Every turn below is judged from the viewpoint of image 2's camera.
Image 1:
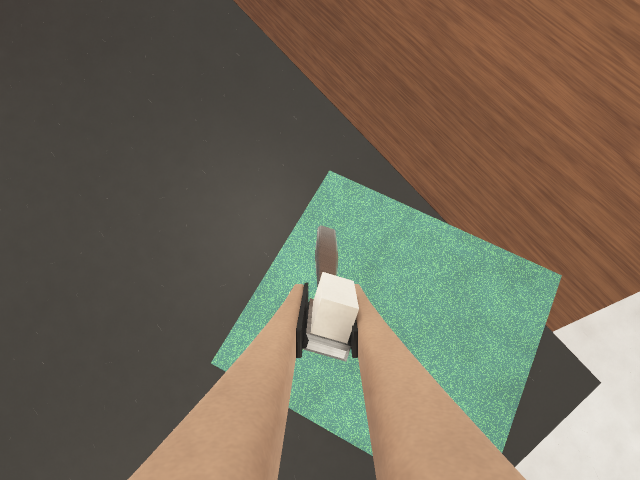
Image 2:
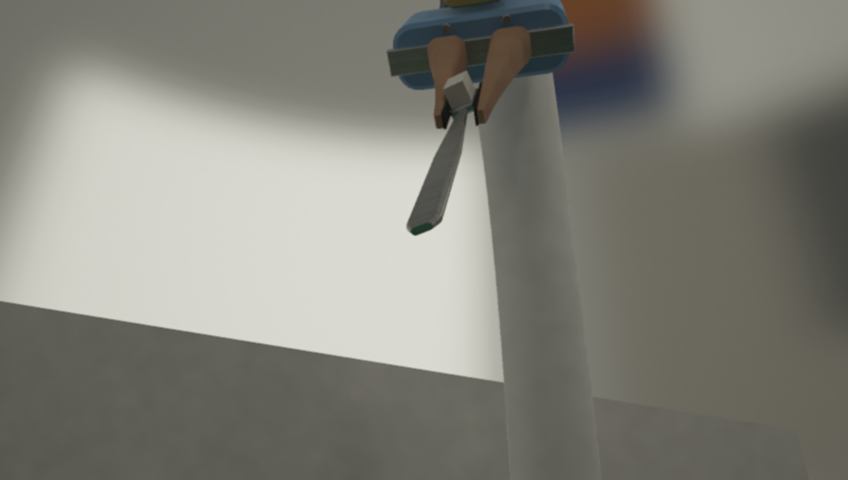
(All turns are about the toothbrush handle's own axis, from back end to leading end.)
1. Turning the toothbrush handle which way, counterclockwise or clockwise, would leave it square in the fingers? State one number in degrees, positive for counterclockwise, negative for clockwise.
-17

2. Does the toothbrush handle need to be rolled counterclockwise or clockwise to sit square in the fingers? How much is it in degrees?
clockwise, 17°

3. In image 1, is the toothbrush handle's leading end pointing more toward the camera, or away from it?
away

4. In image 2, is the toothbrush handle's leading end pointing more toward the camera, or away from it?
toward
